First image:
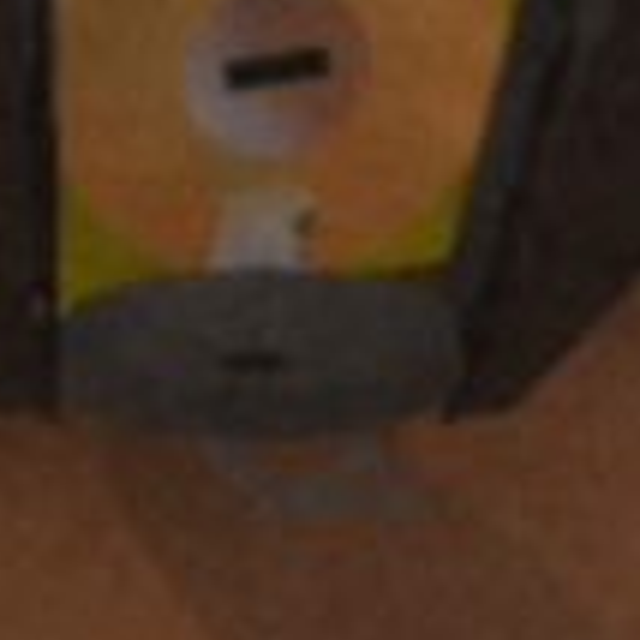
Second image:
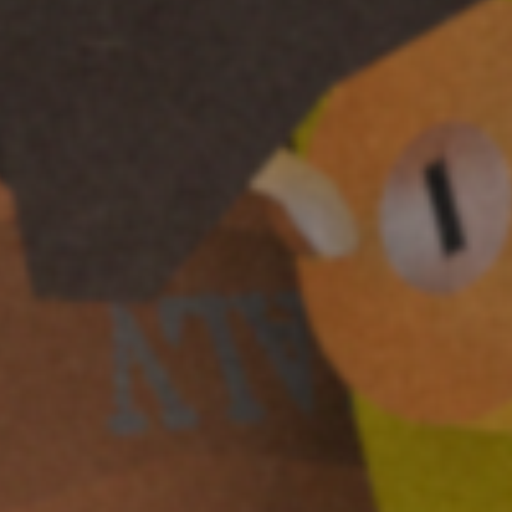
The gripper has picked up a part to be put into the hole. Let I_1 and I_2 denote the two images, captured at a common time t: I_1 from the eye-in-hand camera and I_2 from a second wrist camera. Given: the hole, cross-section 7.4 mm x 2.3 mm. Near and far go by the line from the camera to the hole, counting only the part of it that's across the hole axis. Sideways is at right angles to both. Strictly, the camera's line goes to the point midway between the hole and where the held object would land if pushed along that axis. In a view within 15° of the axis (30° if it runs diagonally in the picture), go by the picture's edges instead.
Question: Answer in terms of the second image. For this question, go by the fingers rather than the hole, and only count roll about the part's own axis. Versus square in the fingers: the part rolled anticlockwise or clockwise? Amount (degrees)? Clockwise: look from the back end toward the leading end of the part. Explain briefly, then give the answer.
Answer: Across its leading end, its midline runs from [347, 253] to [348, 230]
Square in the fingers, that would run from [347, 254] to [348, 229]
So it's rolled about 1° anticlockwise
Answer: Anticlockwise, 1°
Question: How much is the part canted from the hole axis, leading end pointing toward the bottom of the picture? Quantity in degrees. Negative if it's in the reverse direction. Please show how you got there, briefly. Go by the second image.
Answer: Leading end at [347, 241]
10 mm back along its center line: [267, 188]
If it were straight, that would be at [249, 226]
The difference has a component of 40.4 px toward the top of the picture
At about 13.54 px/mm, that's 40.4 / 13.54 = 3.0 mm
Its back end leans asin(3.0 / 10) = 17° that way, so its leading end points toward the bottom of the picture
Answer: 17
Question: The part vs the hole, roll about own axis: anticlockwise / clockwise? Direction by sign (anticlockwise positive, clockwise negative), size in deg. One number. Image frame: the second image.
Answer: -6
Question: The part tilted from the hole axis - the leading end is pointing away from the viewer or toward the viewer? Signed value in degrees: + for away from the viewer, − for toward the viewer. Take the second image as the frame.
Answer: 5
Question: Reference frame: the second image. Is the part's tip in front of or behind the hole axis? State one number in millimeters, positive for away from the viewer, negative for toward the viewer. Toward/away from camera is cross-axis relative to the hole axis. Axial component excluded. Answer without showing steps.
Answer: 8.1
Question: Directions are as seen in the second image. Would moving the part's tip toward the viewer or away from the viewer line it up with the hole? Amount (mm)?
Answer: Toward, 8.1 mm
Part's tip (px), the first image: [275, 196]
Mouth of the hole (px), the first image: [277, 69]
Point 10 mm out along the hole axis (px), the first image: [309, 130]
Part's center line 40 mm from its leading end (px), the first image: [254, 384]
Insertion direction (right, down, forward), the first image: [-0.14, -0.52, 0.84]
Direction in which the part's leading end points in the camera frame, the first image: [0.11, -0.35, 0.93]
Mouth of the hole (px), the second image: [444, 207]
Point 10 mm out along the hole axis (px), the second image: [345, 190]
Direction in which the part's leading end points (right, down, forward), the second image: [0.70, 0.40, 0.59]
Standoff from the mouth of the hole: 1.2 mm
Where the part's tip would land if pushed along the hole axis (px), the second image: [359, 243]
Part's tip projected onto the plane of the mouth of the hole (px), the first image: [271, 188]
